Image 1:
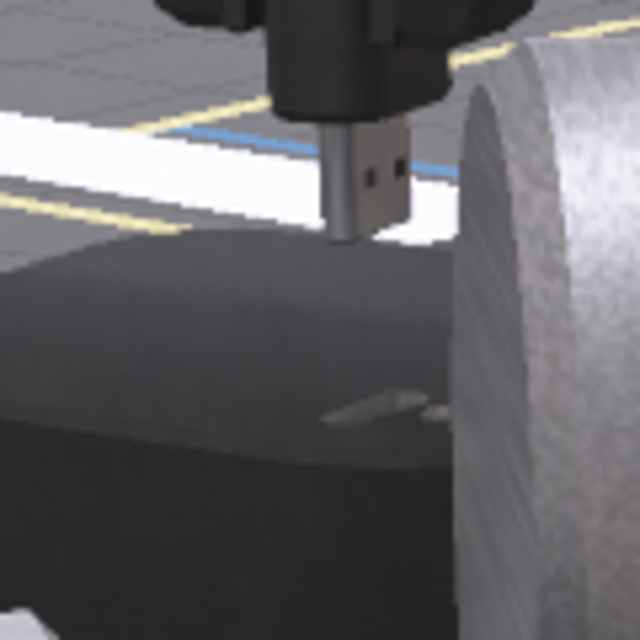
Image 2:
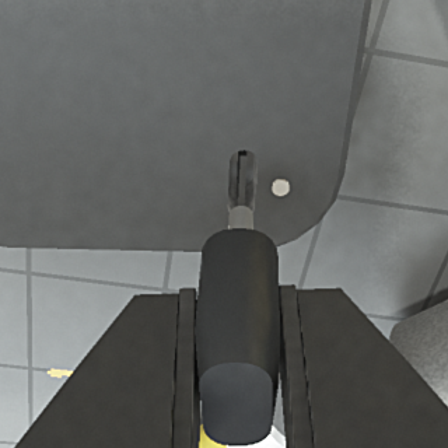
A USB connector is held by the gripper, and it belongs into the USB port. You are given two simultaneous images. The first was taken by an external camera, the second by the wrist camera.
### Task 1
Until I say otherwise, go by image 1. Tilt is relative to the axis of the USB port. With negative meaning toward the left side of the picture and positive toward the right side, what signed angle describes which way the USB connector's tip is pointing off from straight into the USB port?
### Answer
+2°
